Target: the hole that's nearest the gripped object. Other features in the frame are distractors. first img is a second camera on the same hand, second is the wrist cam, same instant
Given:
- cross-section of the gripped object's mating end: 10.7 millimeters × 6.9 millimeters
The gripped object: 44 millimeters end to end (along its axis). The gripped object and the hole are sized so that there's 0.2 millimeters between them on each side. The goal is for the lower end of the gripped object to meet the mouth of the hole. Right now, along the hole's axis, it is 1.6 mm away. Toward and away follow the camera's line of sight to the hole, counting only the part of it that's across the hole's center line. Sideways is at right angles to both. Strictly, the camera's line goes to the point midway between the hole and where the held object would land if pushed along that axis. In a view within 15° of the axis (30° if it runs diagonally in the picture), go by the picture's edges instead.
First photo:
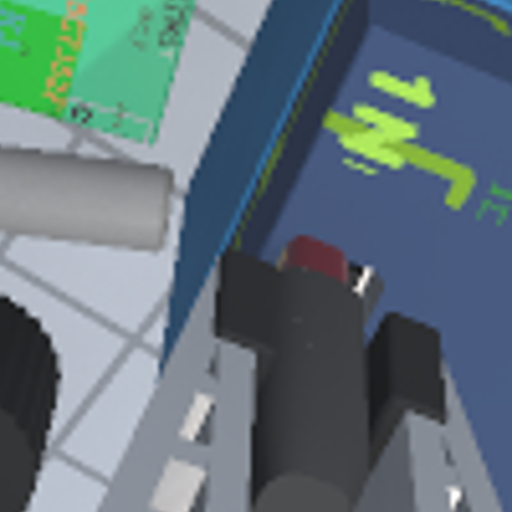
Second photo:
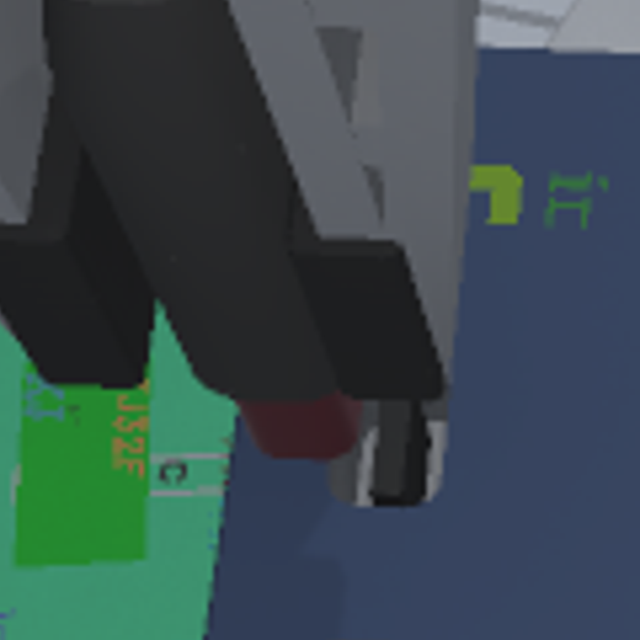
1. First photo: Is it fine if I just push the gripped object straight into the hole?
No. Shift the gripped object 3.8 mm right and 3.8 mm away from the camera. Then slide it straight in.
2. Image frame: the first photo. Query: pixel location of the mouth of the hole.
(337, 307)
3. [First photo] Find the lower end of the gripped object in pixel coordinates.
(302, 282)
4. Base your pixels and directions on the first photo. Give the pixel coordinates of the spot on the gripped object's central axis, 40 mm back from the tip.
(297, 494)
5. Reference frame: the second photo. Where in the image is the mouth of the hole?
(389, 429)
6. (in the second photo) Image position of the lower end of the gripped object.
(311, 387)
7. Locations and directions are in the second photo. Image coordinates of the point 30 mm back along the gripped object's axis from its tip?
(203, 104)
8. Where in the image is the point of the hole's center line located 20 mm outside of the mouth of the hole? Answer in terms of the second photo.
(333, 261)
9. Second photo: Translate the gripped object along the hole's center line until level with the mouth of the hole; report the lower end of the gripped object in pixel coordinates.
(316, 399)
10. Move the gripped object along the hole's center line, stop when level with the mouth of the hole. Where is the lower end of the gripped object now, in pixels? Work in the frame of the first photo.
(302, 275)
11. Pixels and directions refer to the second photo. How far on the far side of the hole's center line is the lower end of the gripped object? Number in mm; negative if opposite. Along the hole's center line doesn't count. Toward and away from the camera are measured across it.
3.8
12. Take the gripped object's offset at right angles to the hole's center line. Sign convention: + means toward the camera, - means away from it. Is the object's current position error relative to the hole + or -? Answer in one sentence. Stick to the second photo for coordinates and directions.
The error is -.
